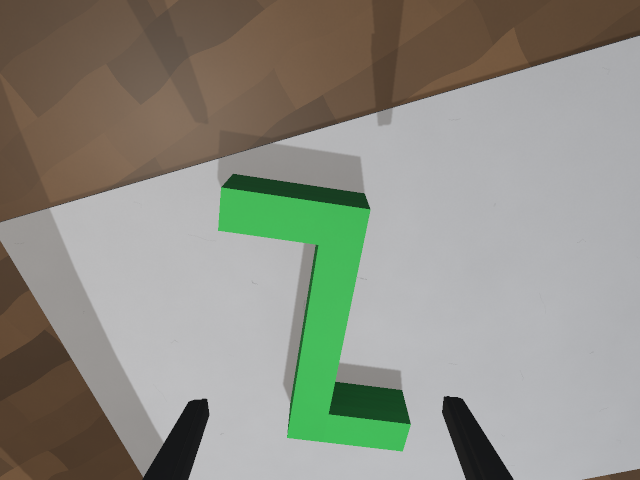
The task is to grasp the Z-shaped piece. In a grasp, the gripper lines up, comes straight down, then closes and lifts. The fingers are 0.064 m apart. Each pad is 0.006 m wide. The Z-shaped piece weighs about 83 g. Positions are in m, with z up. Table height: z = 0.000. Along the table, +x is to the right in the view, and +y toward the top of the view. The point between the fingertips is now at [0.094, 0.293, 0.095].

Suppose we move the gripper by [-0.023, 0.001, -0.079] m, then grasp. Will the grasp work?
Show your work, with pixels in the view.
Open fingertips: [200, 274] and [343, 272]
Their height above the table: 0.016 m
Way in: a finger hits the Z-shaped piece at [347, 275].
Answer: No
